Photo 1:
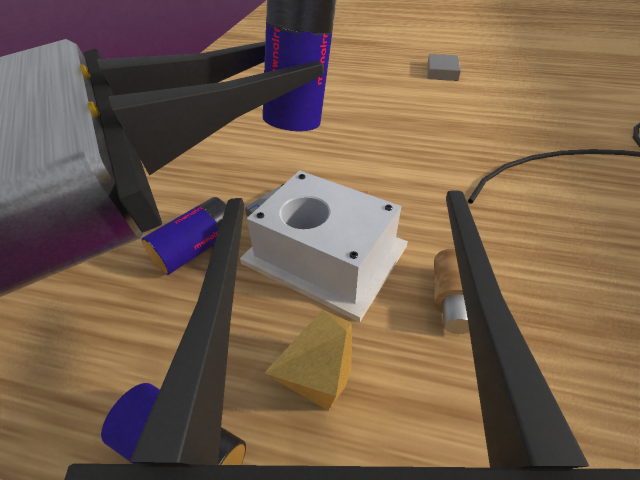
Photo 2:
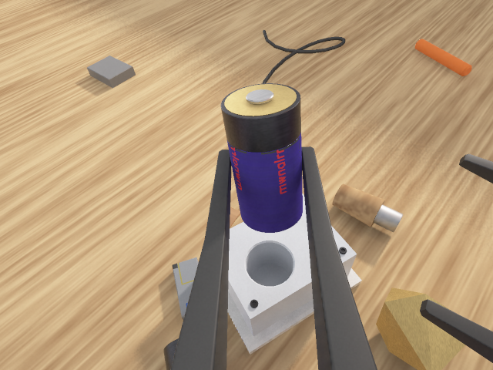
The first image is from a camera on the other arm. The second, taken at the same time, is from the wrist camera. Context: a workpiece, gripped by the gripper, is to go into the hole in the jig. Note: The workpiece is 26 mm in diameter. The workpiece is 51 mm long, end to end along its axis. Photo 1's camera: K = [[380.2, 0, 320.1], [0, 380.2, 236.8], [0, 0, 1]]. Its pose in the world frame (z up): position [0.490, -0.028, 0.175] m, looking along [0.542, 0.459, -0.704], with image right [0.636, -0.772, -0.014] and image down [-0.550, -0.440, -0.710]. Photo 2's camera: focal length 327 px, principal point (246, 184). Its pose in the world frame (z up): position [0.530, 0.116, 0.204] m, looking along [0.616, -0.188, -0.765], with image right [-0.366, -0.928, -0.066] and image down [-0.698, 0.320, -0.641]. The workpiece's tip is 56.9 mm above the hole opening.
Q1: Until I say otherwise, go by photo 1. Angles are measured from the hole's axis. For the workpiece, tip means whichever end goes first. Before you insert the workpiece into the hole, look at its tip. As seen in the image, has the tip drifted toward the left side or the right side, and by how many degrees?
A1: The left side, 9 degrees
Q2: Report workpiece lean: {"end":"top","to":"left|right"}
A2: {"end":"top","to":"right"}
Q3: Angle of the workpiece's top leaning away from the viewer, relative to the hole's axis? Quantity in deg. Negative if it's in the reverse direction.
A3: 8
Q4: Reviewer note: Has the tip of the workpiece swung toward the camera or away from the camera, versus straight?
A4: The tip has swung 8° toward the camera.
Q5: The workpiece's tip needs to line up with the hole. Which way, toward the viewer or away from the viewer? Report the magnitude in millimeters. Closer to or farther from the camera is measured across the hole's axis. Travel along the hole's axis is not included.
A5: away, 3.1 mm
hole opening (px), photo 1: (304, 211)
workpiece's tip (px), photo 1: (291, 120)
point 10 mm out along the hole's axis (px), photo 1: (304, 197)
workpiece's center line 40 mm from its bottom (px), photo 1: (300, 19)
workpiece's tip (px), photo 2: (271, 210)
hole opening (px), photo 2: (269, 262)
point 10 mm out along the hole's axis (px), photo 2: (269, 254)
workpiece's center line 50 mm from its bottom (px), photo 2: (260, 98)
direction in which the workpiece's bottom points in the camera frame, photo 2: [0.12, 0.77, 0.62]
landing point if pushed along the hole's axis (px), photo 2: (272, 270)
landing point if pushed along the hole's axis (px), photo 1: (298, 215)
